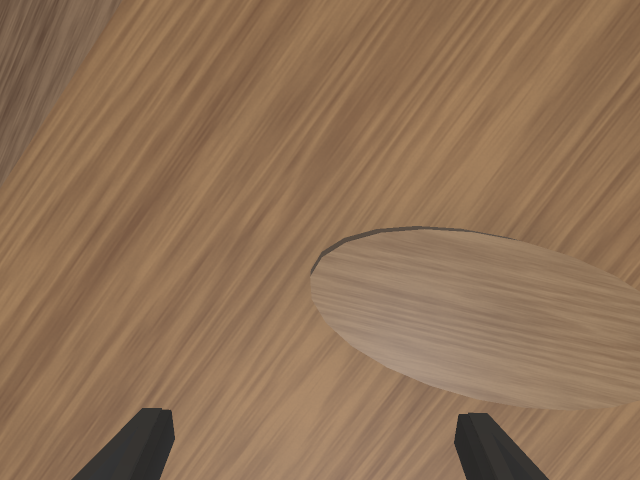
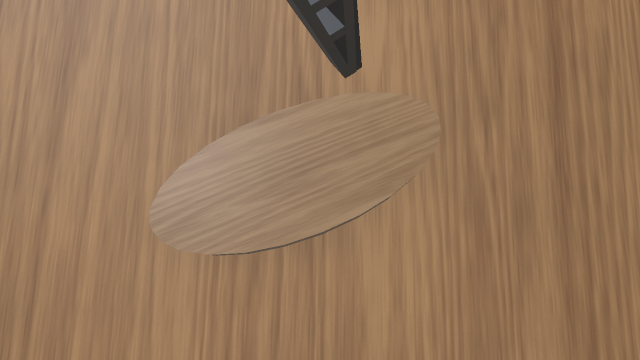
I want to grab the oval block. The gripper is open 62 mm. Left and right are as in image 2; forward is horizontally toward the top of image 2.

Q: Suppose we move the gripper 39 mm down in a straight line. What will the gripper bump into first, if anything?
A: Nothing
